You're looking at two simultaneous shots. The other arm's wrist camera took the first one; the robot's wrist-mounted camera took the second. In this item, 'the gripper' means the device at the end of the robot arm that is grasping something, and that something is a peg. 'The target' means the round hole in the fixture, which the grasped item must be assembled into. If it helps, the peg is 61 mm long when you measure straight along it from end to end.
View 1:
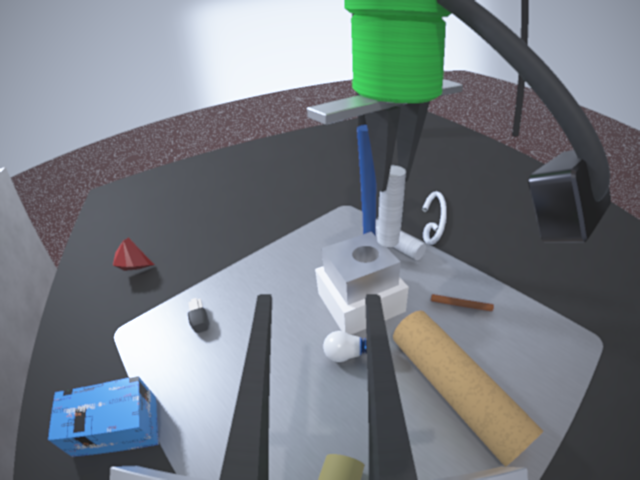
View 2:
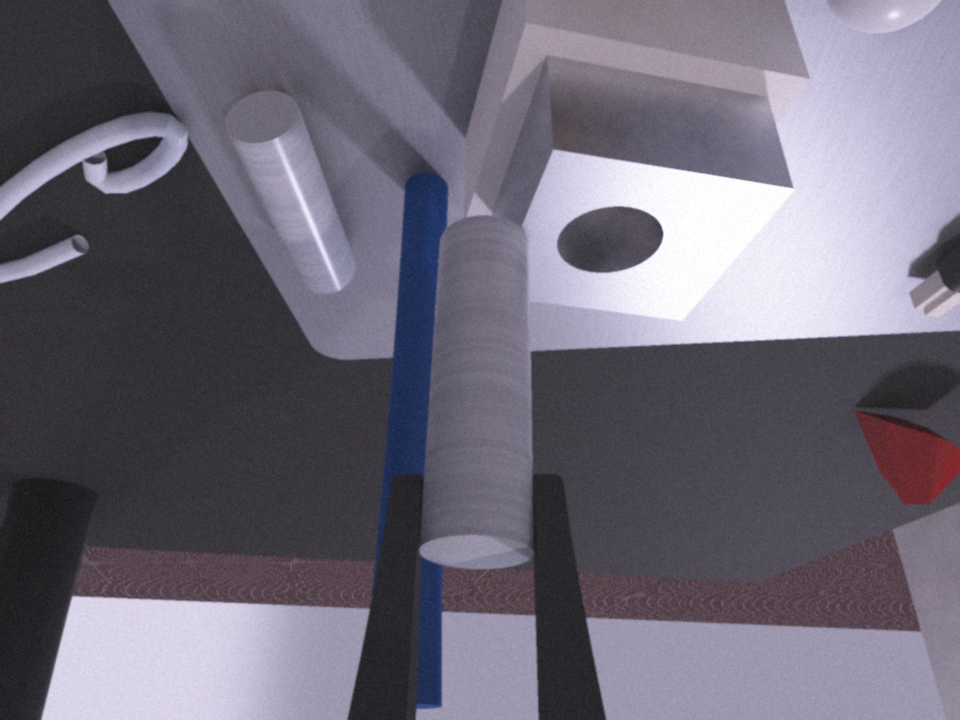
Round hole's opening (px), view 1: (365, 254)
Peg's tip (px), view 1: (388, 240)
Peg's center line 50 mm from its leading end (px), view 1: (392, 184)
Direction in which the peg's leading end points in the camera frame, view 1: [0.05, 0.80, 0.60]
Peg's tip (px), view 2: (484, 245)
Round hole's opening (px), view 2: (609, 241)
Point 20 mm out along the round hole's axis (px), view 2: (619, 327)
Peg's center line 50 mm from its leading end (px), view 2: (478, 484)
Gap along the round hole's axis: 0.5 mm
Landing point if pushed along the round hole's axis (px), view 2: (484, 243)
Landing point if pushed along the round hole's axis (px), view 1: (388, 240)
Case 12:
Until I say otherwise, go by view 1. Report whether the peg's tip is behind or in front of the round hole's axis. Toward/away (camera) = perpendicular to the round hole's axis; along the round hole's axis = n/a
Behind
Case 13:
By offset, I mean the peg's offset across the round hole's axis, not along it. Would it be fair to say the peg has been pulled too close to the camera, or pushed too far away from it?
pushed
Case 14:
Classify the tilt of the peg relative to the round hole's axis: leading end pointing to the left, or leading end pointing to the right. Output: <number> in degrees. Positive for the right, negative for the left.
-2
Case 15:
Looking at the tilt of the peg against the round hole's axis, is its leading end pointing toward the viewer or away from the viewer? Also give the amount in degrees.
Away, 1°
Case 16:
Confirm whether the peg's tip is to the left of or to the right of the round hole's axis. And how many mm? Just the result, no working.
Right, 17.7 mm
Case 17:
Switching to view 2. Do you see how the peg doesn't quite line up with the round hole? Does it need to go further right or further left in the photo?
It needs to go further right.
